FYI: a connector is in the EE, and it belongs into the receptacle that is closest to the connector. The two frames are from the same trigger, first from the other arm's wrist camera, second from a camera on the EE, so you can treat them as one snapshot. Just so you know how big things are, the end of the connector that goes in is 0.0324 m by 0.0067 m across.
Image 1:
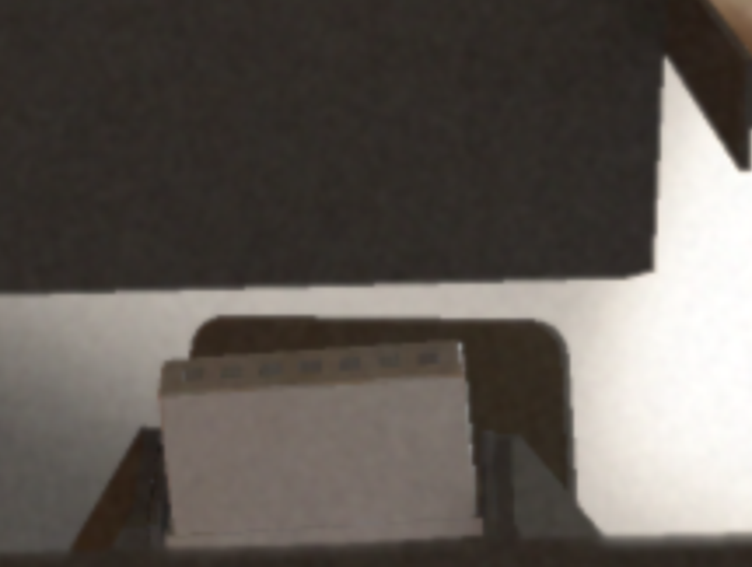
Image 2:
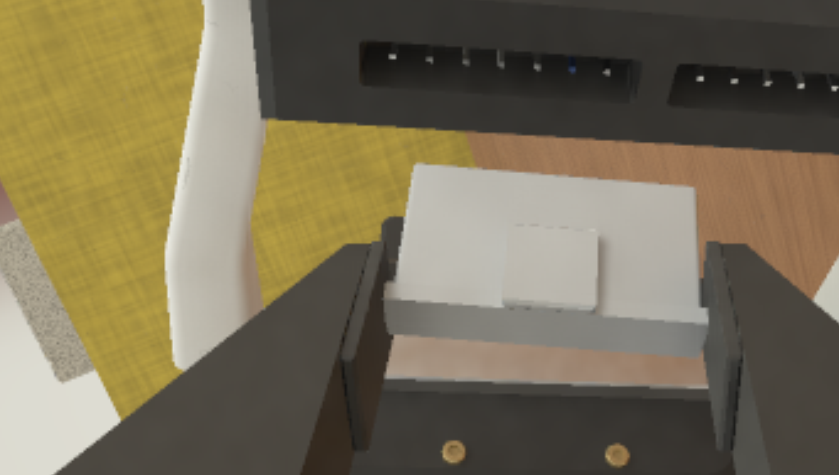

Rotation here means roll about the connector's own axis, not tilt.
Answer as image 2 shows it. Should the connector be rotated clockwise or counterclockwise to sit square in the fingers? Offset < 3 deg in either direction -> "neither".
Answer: Counterclockwise

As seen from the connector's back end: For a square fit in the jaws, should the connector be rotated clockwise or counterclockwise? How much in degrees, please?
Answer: Counterclockwise, 5 deg

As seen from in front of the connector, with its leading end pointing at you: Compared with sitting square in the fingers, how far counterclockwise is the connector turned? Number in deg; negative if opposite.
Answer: 5

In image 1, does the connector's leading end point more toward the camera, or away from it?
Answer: Toward
